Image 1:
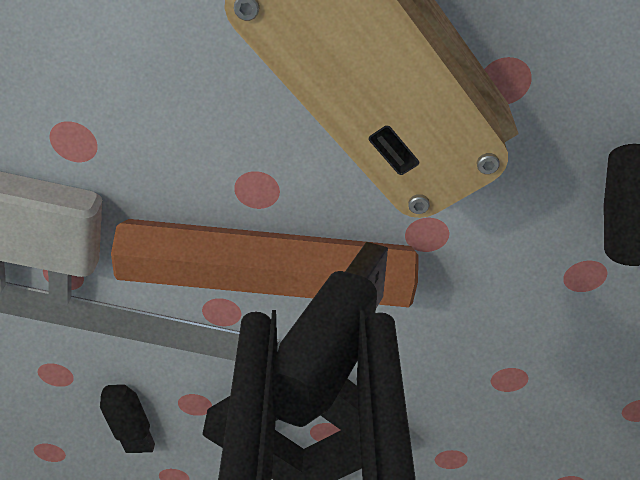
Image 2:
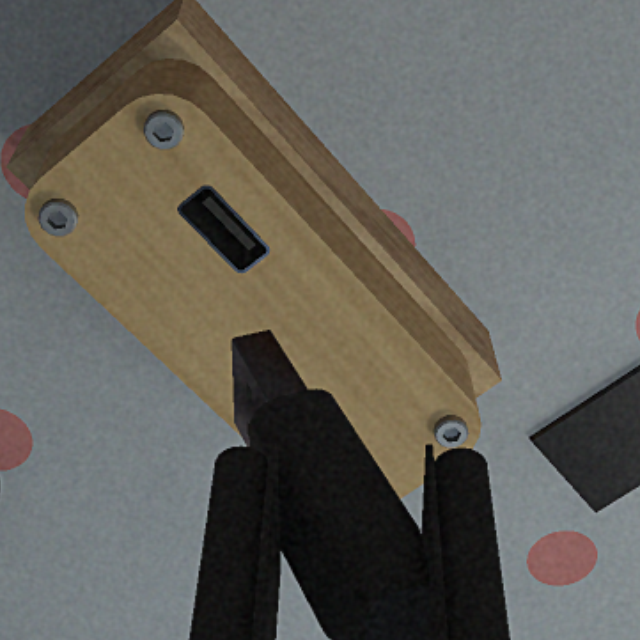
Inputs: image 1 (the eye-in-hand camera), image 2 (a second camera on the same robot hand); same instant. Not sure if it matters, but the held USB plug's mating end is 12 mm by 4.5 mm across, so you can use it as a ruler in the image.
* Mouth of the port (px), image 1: (394,150)
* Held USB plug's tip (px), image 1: (374,269)
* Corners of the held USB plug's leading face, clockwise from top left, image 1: (366,240), (388,246), (383,297), (362,291)
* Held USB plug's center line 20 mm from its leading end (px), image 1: (335,330)
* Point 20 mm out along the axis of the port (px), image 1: (397,200)
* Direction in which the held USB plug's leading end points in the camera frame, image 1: [0.40, -0.49, 0.78]
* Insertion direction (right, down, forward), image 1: [0.04, -0.63, 0.78]
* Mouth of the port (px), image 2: (224,230)
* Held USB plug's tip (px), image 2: (251,376)
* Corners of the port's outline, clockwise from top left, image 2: (178,209), (207,186), (268,250), (240,272)
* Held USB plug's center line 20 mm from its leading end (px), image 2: (320,494)
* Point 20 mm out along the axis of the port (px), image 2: (215,297)
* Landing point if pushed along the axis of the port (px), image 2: (261,220)
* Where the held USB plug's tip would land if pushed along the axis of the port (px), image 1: (371,155)

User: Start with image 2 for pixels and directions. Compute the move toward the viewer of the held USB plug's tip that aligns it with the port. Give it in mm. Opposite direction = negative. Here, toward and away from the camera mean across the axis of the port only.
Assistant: -2.1

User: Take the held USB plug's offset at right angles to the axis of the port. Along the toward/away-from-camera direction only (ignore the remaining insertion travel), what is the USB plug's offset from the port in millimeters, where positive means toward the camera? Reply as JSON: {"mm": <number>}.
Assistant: {"mm": 2.1}

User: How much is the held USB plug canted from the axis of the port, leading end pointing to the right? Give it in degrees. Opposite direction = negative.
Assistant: -22

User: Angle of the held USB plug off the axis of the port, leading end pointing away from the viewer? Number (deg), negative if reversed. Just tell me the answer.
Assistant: -4

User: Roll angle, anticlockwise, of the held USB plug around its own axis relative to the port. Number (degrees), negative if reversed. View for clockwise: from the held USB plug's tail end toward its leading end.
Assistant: -39

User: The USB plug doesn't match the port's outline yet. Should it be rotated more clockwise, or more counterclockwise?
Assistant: It should be rotated more counterclockwise.
